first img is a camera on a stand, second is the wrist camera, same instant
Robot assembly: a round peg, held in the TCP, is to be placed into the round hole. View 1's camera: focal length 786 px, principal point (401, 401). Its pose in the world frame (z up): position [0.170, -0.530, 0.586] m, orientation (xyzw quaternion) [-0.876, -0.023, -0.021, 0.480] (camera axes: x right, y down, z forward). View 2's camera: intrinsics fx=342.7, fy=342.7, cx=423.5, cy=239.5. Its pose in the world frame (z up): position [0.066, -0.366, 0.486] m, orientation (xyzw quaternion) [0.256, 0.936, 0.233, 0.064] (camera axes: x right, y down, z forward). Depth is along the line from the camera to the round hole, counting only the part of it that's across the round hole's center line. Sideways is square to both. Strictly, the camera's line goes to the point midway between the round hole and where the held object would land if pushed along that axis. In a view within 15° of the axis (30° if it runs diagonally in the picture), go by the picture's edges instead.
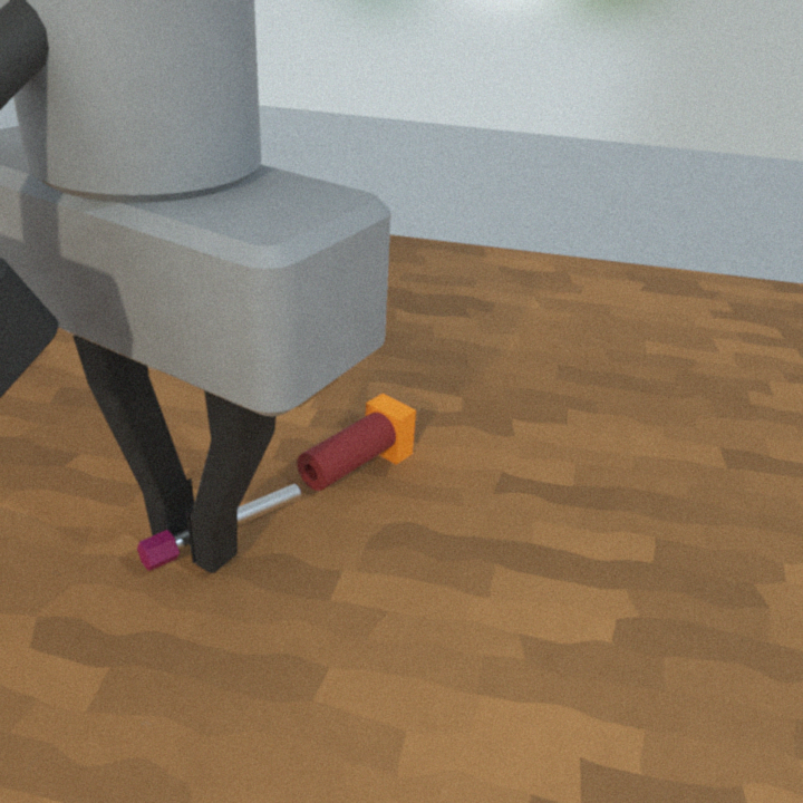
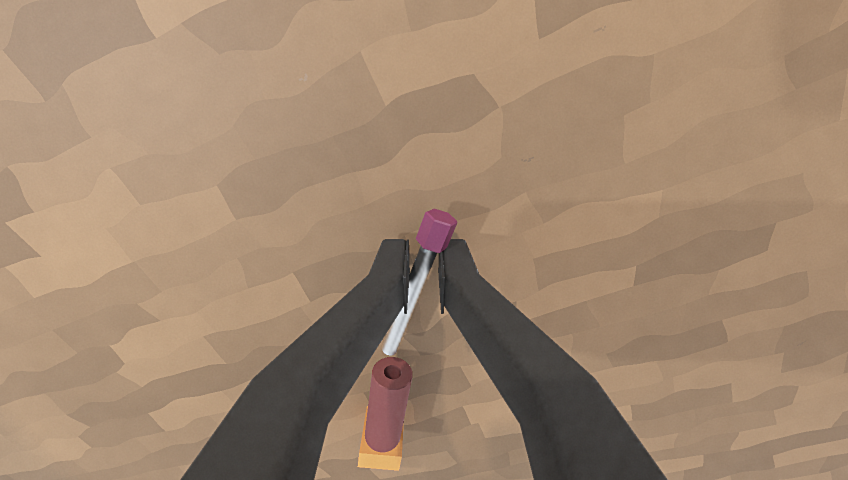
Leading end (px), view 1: (298, 490)
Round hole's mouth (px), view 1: (310, 472)
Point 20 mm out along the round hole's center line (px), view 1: (274, 494)
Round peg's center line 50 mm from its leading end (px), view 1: (185, 538)
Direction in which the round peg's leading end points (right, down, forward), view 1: [0.77, -0.29, 0.57]
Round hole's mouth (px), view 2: (392, 372)
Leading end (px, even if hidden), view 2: (388, 350)
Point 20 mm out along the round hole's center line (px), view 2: (397, 338)
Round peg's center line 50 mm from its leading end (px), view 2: (426, 255)
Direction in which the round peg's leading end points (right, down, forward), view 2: [-0.32, 0.83, 0.46]
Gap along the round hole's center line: 10 mm
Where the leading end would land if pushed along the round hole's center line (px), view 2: (386, 366)
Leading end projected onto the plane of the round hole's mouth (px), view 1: (315, 479)
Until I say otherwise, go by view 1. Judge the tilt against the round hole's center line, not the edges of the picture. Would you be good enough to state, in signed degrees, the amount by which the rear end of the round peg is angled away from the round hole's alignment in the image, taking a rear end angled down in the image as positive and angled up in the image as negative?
-8°
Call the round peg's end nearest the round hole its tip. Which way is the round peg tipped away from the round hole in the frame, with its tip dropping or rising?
dropping
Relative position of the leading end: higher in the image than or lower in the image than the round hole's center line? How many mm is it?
Lower, 4 mm
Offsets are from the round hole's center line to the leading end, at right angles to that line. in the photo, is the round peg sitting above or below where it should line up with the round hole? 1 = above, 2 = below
2
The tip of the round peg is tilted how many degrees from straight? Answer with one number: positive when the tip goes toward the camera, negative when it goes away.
+6°
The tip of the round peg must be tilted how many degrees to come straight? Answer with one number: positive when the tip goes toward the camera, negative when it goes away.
-6°
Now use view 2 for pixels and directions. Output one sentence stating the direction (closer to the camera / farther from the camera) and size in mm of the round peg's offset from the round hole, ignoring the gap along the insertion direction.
The round peg is 2 mm farther from the camera.
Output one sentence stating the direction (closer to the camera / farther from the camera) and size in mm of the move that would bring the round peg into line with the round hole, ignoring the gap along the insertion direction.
Move it 2 mm closer to the camera.
